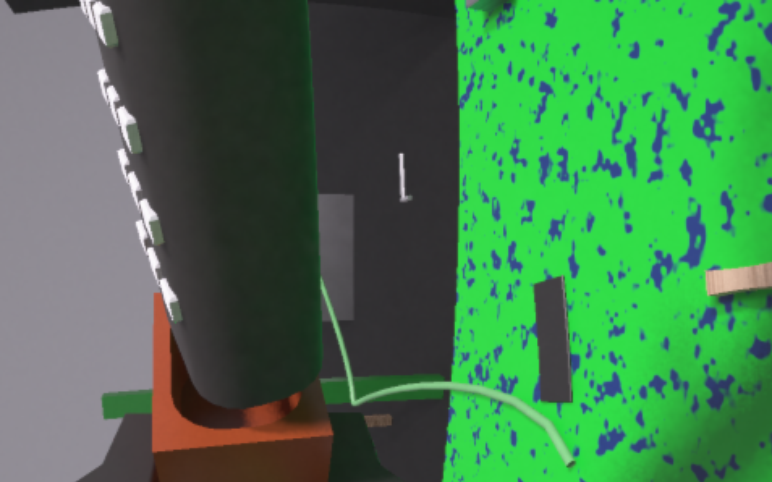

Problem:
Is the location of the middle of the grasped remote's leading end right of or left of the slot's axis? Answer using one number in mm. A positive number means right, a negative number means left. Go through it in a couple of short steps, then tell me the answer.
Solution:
Tip at (240, 335), slot at (232, 354)
Gap along the axis ≈ 5.4 mm
Pushed straight in, it lands at (242, 360)
Its miss has a component of 9.1 px right
Scale that way ≈ 6.19 px/mm
Offset = 9.1 / 6.19 = 1.5 mm
Answer: 1.5

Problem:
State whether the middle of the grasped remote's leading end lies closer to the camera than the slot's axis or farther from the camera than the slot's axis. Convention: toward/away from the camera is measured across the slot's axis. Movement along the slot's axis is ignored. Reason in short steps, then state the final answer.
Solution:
Tip at (240, 335), slot at (232, 354)
Gap along the axis ≈ 5.4 mm
Pushed straight in, it lands at (242, 360)
Its miss has a component of 6.6 px closer to the camera
Scale that way ≈ 4.16 px/mm
Offset = 6.6 / 4.16 = 1.6 mm
Answer: Closer

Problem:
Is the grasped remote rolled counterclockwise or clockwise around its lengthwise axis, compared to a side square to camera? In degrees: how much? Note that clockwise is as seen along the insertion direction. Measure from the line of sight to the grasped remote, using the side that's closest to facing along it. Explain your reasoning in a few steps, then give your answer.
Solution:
Across its tip, its midline runs from (186, 352) to (294, 319)
Square to the camera, that would run from (184, 344) to (297, 326)
So it's rolled about 12° counterclockwise
Answer: Counterclockwise, 12 degrees

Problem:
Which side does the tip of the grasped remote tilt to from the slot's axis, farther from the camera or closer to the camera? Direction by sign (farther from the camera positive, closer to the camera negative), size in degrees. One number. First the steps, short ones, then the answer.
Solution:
If it were straight, the grasped remote would be seen about 49° from end-on
It's seen about 47° from end-on
Its tail end leans 49 - 47 = 2° closer to the camera, so its tip points farther from the camera
Answer: 2

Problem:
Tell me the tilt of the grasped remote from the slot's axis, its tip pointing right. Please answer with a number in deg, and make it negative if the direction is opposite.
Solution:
4

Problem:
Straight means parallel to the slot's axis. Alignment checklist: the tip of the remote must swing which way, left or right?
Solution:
left

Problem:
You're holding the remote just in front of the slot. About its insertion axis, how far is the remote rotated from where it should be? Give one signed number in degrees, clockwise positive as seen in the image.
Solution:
-13°
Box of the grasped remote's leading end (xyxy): [173, 277, 315, 406]
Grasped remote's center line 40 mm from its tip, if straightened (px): (228, 85)
